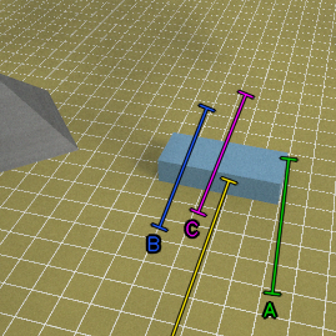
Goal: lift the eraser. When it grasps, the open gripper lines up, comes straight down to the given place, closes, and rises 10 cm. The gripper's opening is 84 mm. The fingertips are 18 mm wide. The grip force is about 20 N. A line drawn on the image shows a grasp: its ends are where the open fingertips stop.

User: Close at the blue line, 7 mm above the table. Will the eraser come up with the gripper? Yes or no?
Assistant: Yes
